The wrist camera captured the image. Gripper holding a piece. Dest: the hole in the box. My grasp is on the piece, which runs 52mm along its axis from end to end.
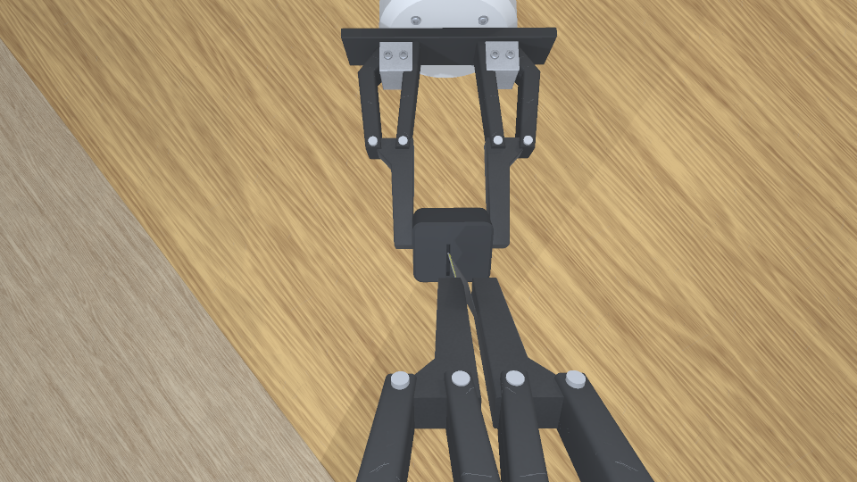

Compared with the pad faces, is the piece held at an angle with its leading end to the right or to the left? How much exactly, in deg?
Left, 4°
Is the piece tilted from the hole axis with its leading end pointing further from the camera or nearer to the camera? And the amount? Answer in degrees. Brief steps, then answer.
Leading end at [452, 269]
50 mm back along its center line: [472, 303]
If it were straight, that would be at [461, 344]
The difference has a component of 35.1 px nearer to the camera
At about 2.39 px/mm, that's 35.1 / 2.39 = 14.7 mm
Its rear end leans asin(14.7 / 50) = 17° that way, so its leading end points further from the camera
So: Further, 17°
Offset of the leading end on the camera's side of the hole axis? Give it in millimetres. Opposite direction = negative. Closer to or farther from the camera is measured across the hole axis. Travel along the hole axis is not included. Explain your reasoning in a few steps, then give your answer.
Leading end at [452, 269], hole at [448, 260]
Gap along the axis ≈ 7.5 mm
Pushed straight in, it lands at [451, 261]
Its miss has a component of 0.9 px further from the camera
Scale that way ≈ 1.85 px/mm
Offset = 0.9 / 1.85 = 0.5 mm
So: -0.5
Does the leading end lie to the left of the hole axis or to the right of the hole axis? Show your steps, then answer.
Leading end at [452, 269], hole at [448, 260]
Gap along the axis ≈ 7.5 mm
Pushed straight in, it lands at [451, 261]
Its miss has a component of 3.6 px to the right
Scale that way ≈ 2.12 px/mm
Offset = 3.6 / 2.12 = 1.7 mm
So: Right
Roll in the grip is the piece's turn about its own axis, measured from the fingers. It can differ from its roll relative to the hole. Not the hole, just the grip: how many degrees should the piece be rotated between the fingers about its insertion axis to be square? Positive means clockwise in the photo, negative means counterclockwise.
16°
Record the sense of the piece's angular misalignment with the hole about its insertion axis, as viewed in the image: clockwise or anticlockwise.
anticlockwise
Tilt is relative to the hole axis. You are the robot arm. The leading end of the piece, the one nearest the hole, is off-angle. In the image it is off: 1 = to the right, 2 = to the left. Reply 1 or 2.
2
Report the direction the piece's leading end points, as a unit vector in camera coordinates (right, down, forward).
[-0.07, -0.15, 0.99]
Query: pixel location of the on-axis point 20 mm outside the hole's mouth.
[450, 283]
